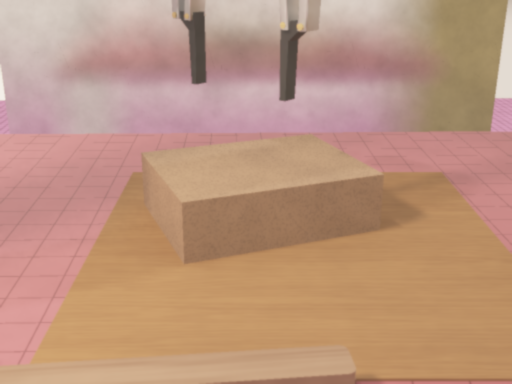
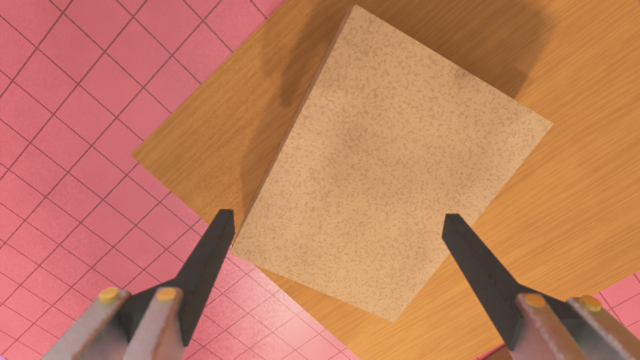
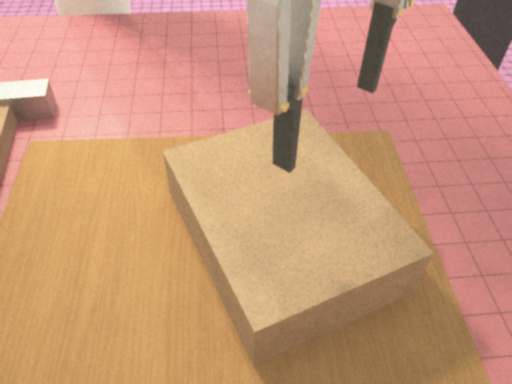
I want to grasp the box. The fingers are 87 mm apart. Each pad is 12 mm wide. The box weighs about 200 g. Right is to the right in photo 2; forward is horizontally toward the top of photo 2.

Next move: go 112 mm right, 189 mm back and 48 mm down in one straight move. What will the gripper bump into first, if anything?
Nothing
